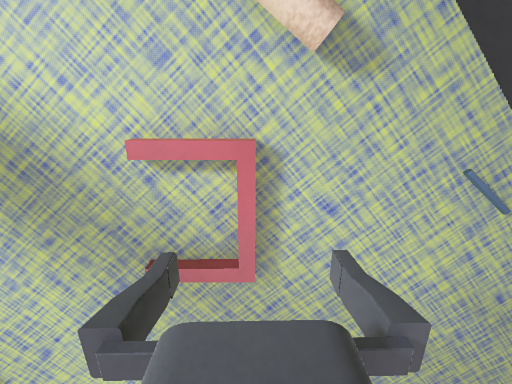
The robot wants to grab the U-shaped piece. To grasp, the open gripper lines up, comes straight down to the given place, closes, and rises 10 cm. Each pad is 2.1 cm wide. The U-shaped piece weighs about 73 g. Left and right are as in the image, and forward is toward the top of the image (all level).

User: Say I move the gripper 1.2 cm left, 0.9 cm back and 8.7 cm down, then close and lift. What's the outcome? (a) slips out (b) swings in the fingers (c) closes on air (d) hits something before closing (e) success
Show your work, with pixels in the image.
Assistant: Open fingertips: (191, 221) and (290, 219)
Their height above the table: 0.3 cm
Way in: clear.
The fingers overlap it by 1.4 cm from their tips.
Width at the pads: 1.5 cm
Once gripped, the pads press on it head-on.
Weight: about 73 g
Center of mass: (214, 214), 3.2 cm horizontally from the middle of where it's gripped
The pads can hold that.
Answer: e

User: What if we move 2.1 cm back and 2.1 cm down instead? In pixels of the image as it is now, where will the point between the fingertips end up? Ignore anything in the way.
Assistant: (254, 272)

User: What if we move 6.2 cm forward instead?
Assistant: (254, 168)

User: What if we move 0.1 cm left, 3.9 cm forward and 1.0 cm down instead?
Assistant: (252, 201)

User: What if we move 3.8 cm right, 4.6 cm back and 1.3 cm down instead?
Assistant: (306, 308)

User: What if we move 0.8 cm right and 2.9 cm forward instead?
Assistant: (268, 223)

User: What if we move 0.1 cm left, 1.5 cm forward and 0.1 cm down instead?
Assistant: (253, 244)

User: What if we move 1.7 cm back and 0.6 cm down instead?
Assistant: (254, 282)

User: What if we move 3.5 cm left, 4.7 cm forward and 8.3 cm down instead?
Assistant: (213, 162)
